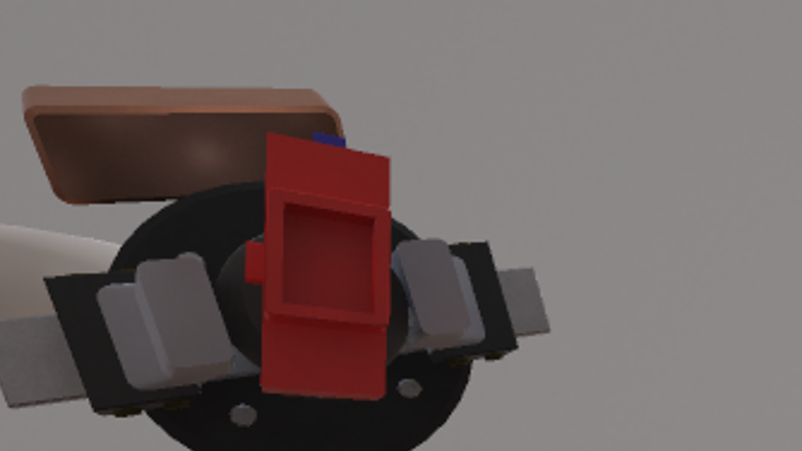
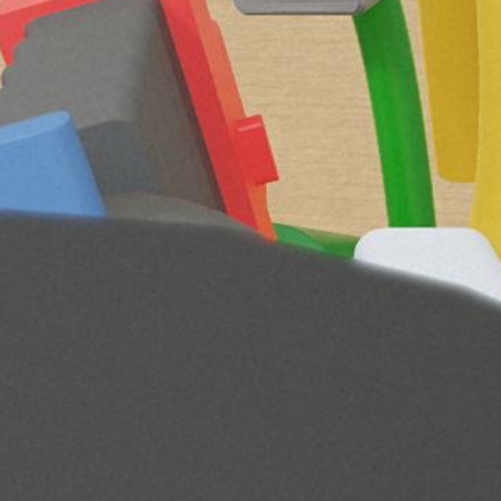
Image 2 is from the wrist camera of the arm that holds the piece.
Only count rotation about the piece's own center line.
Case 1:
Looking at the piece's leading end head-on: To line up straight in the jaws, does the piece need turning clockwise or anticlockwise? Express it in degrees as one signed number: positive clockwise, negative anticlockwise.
-16
